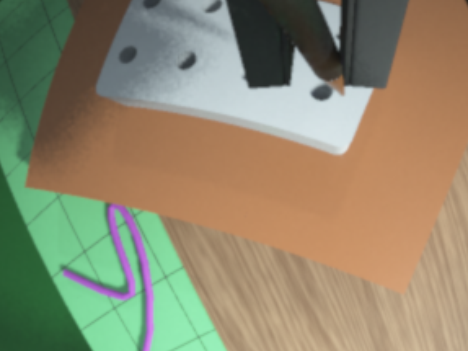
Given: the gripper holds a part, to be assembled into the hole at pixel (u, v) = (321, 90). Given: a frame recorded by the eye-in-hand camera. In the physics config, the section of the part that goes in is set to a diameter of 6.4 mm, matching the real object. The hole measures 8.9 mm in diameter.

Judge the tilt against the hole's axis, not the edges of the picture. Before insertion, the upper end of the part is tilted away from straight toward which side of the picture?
Left
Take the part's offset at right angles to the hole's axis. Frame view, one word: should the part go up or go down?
up
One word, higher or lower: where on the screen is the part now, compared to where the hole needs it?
lower
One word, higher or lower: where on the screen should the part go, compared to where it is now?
higher
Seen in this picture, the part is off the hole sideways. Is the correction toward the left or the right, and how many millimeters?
Toward the left, 5 mm
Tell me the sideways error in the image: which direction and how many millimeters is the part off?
Right, 5 mm
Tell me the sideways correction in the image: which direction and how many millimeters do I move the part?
Left, 5 mm
